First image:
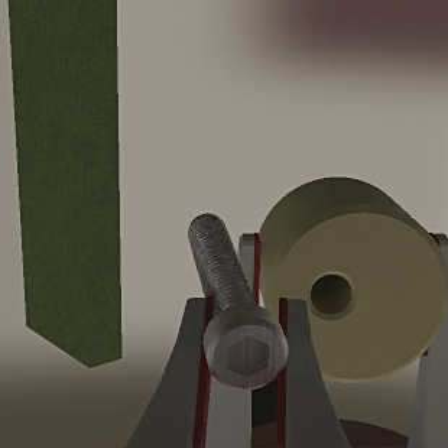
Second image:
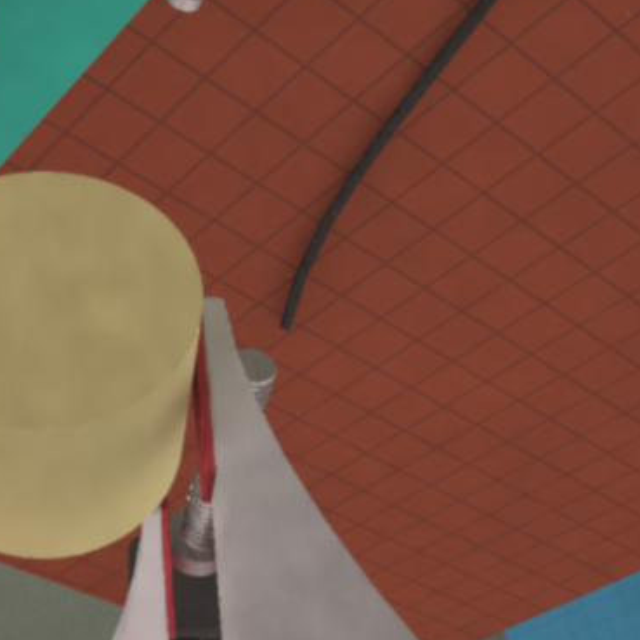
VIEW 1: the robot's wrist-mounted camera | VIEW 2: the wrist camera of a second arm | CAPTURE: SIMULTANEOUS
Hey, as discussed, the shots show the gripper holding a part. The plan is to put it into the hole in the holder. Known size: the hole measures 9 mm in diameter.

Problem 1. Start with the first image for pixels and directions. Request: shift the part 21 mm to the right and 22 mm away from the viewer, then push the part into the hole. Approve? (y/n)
No. Tilt the part's rear end 3° to the left and 9° toward the viewer, pivoting on its tip. Then make that move, and slide it straight in.
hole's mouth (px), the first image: (332, 295)
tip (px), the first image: (206, 230)
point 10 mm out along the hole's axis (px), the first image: (339, 310)
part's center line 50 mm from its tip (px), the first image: (245, 346)
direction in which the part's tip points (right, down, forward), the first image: [-0.18, -0.41, 0.90]
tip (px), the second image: (253, 365)
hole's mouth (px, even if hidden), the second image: (85, 433)
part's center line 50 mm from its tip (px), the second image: (196, 540)
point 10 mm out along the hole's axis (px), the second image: (85, 466)
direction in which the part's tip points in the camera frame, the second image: [0.10, -0.72, -0.69]
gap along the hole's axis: 4 mm
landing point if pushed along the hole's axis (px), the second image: (256, 352)
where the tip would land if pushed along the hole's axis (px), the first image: (206, 227)

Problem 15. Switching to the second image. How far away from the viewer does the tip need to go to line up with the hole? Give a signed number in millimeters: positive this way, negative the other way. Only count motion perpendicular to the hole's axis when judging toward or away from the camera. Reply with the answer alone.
-19

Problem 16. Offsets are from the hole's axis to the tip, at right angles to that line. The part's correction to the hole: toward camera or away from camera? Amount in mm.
Toward camera, 19 mm.
